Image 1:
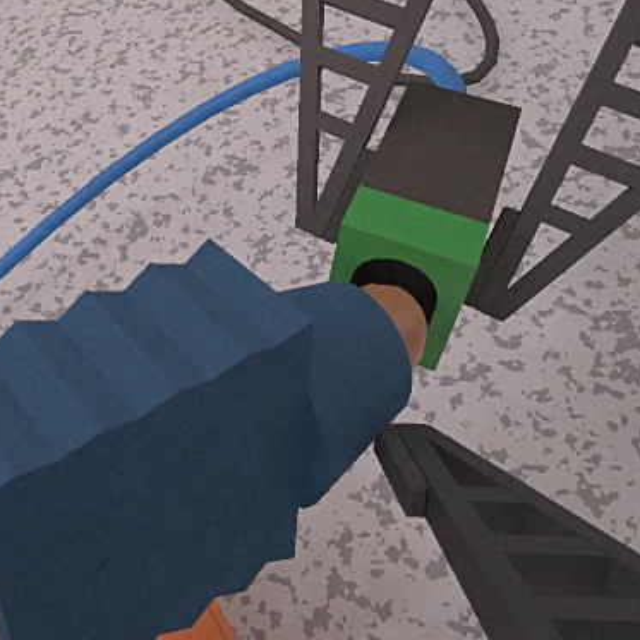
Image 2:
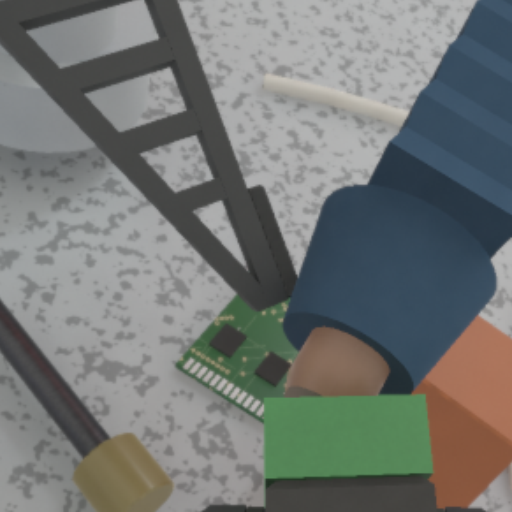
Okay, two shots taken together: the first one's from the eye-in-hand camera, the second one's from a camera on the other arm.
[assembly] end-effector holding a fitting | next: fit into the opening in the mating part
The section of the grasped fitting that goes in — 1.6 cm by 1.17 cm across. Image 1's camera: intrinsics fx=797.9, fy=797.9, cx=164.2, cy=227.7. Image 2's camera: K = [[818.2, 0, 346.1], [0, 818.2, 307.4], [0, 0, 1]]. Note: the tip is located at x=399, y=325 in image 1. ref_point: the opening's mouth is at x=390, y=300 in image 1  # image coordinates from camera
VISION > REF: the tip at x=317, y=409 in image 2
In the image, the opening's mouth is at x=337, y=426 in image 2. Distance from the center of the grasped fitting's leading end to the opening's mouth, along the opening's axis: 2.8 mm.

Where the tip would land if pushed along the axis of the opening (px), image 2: x=318, y=429
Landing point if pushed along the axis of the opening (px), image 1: x=404, y=312
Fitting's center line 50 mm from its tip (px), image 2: x=471, y=138
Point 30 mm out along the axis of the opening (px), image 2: x=326, y=225
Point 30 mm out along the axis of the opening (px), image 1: x=328, y=466
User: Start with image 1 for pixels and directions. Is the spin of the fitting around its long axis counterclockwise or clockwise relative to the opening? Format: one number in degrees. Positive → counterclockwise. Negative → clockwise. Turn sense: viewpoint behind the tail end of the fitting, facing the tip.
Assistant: 9
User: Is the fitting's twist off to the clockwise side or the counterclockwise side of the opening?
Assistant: counterclockwise
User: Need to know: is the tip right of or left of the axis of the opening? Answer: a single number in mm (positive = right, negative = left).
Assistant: 2.4
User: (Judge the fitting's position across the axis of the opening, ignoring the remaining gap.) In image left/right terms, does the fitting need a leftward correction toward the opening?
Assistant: Yes
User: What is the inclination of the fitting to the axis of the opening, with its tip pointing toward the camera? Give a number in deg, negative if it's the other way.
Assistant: -1
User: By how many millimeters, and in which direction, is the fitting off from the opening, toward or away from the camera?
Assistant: 1.2 mm away from the camera
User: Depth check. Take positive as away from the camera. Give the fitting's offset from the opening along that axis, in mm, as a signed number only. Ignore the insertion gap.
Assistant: +1.2
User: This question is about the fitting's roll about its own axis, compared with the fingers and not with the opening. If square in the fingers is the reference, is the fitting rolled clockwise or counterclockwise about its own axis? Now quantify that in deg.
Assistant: Counterclockwise, 6°
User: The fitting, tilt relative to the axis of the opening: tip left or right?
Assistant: Right
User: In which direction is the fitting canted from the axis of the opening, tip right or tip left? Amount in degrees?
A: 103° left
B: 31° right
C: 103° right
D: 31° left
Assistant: B
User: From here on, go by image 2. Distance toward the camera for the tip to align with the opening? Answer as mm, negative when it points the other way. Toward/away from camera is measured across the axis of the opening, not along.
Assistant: 1.1
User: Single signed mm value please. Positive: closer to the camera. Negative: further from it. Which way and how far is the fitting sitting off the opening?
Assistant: -1.1
